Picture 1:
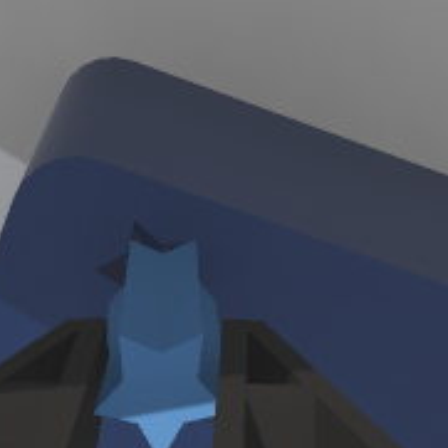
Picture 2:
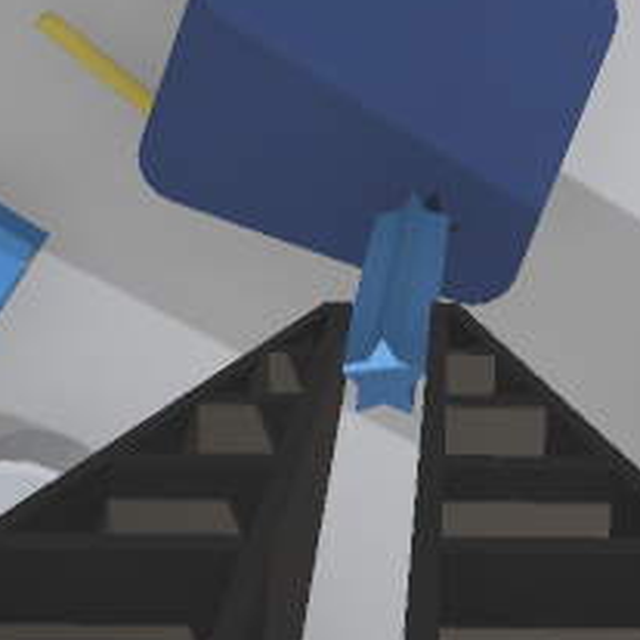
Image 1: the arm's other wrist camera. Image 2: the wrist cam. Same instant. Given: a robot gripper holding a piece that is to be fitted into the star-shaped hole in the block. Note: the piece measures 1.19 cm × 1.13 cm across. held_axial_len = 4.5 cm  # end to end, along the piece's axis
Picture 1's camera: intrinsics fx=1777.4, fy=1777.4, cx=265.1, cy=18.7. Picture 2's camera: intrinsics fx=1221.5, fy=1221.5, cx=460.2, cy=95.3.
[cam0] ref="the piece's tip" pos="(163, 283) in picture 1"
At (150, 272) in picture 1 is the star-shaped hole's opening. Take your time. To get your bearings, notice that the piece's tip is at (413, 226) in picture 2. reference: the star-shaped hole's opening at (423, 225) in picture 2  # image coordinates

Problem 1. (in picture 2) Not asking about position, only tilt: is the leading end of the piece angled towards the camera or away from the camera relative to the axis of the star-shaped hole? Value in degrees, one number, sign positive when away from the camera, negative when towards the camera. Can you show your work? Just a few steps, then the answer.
If it were straight, the piece would be seen about 17° from end-on
It's seen about 27° from end-on
Its back end leans 27 - 17 = 10° away from the camera, so its leading end points towards the camera
Answer: -10
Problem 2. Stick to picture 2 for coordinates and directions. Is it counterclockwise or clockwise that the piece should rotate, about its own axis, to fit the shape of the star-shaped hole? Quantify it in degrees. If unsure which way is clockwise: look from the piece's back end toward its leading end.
20° clockwise
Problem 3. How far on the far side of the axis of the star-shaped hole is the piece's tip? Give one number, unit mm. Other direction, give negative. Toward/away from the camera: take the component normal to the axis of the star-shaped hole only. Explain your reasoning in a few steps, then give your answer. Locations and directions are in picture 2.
Picture 2: leading end at (413, 226), star-shaped hole at (423, 225)
Picture 1: leading end at (163, 283), star-shaped hole at (150, 272)
Let g be the gap along the axis, d the offset away from picture 2's camera, and s the offset to the right in picture 2
s ≈ -1.6 mm
In picture 2 it looks 0.2 mm out along the axis: 0.29 g + 0.96 d + 0.01 s = 0.2
In picture 1 it looks 1.0 mm out along the axis: 0.37 g - 0.93 d + 0.09 s = 1.0
Solving: g = 2.1 mm, d = -0.4 mm
Answer: -0.4
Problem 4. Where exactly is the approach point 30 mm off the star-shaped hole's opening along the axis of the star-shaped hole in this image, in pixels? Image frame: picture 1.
(129, 383)
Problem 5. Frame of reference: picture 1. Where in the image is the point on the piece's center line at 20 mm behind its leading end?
(162, 325)
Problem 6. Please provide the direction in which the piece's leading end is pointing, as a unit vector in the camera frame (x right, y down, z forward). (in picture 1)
[-0.05, -0.06, 1.00]
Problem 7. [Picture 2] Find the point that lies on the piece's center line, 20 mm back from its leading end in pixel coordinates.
(401, 286)
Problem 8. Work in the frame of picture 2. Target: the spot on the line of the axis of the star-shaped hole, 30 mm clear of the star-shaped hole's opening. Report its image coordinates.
(418, 287)
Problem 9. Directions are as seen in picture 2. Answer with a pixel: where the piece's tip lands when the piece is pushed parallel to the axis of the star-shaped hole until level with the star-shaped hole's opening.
(414, 222)
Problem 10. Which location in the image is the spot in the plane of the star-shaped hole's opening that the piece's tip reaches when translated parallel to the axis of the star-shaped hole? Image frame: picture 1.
(164, 277)
